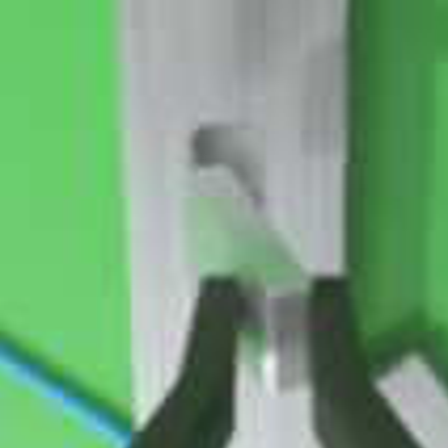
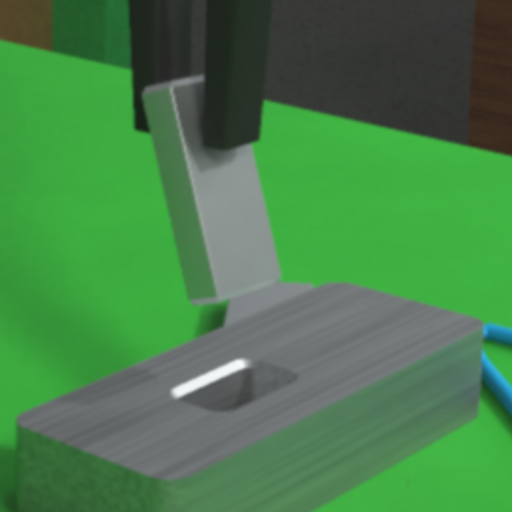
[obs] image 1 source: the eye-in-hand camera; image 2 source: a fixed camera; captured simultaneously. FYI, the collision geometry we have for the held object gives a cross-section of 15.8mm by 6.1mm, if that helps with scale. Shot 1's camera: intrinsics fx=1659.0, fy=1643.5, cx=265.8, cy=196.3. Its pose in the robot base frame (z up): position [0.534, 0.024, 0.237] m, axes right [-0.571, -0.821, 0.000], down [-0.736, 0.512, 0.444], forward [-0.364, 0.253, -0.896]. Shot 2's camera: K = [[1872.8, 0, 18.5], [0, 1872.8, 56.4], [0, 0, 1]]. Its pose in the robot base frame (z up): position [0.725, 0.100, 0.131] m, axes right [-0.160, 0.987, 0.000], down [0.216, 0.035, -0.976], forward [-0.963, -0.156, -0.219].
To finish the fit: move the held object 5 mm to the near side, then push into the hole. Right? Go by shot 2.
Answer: Not yet. That move goes the wrong way. Tilt the held object's tail end 14° right and 14° to the near side, pivoting on its tip. Move the held object 5 mm to the far side. Then guide it straight in.
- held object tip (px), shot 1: [203, 214]
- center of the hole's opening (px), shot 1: [229, 189]
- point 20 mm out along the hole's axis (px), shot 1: [226, 252]
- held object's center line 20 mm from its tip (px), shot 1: [252, 286]
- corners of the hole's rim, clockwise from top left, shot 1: [194, 129], [261, 129], [263, 246], [198, 247]
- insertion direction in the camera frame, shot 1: [0.00, -0.44, 0.90]
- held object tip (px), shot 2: [236, 294]
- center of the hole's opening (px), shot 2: [235, 384]
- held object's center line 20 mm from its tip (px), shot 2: [207, 165]
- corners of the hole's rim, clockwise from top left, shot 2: [171, 394], [247, 359], [297, 375], [221, 411]
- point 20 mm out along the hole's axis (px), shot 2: [238, 263]
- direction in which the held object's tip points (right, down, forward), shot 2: [0.22, 0.97, -0.06]
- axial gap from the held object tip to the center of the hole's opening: 17 mm
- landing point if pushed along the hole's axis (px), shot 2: [234, 398]
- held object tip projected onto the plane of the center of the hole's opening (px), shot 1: [207, 163]
